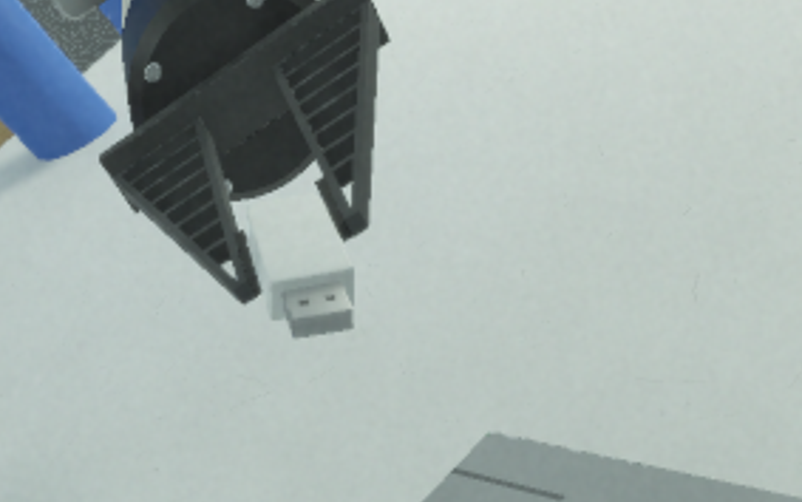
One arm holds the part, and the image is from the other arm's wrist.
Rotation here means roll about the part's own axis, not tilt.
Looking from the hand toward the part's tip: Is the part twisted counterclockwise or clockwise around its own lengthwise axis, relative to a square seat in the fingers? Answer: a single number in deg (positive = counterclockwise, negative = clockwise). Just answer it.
+25
